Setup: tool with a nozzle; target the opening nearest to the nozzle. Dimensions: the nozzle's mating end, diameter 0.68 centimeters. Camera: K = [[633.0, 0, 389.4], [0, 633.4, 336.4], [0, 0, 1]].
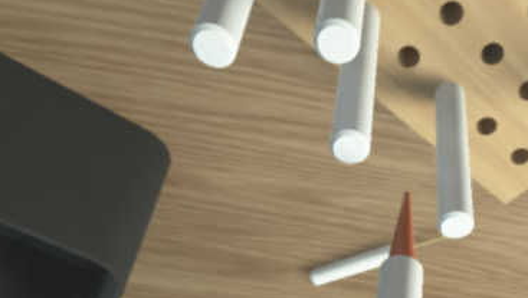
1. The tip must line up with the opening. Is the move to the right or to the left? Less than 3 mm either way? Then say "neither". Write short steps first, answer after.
Tip at (407, 193), opening at (408, 56)
Gap along the axis ≈ 67.3 mm
Pushed straight in, it lands at (410, 47)
Its miss has a component of 1.4 px to the right
Scale that way ≈ 3.21 px/mm
Offset = 1.4 / 3.21 = 0.4 mm
=> neither
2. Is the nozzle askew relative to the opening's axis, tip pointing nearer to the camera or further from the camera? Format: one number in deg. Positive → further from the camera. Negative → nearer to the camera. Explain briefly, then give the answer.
If it were straight, the nozzle would be seen about 41° from end-on
It's seen about 40° from end-on
Its back end leans 41 - 40 = 1° nearer to the camera, so its tip points further from the camera
=> 1
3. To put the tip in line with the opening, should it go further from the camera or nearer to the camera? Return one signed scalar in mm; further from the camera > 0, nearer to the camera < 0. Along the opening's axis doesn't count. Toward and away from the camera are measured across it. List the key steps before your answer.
Tip at (407, 193), opening at (408, 56)
Gap along the axis ≈ 67.3 mm
Pushed straight in, it lands at (410, 47)
Its miss has a component of 8.9 px nearer to the camera
Scale that way ≈ 3.07 px/mm
Offset = 8.9 / 3.07 = 2.9 mm
=> 2.9
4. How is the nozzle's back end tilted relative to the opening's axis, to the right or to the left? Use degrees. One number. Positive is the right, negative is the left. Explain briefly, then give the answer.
Tip at (407, 193)
30 mm back along its center line: (399, 283)
If it were straight, that would be at (405, 285)
The difference has a component of 5.6 px to the left
At about 4.58 px/mm, that's 5.6 / 4.58 = 1.2 mm
Its back end leans asin(1.2 / 30) = 2° that way, so its tip points to the right
=> -2
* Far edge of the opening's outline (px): (408, 67)
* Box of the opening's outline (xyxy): [396, 45, 420, 67]
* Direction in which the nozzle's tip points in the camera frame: [0.07, -0.79, 0.61]
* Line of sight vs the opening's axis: 30 degrees
